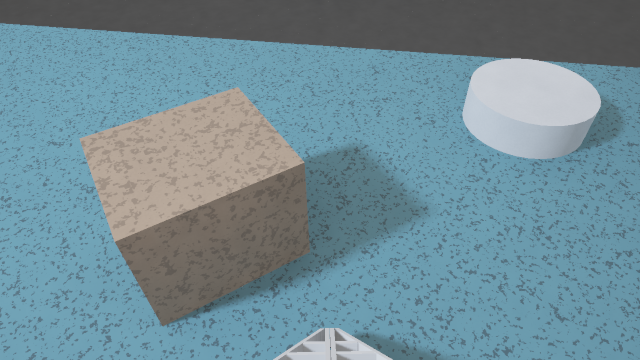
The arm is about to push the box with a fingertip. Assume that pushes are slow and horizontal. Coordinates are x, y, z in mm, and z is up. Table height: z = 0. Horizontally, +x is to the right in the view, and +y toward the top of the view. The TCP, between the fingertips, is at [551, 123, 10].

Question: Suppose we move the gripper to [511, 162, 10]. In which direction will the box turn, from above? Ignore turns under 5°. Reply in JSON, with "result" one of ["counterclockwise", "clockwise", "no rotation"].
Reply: {"result": "no rotation"}
